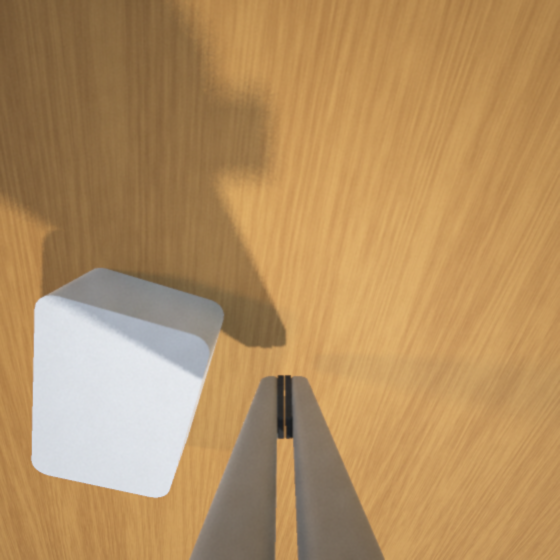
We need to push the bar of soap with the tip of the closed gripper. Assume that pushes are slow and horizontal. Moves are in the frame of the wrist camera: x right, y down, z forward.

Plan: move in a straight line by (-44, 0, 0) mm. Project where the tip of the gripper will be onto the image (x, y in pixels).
(158, 384)

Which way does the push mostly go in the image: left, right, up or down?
left

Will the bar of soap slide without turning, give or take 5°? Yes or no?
No
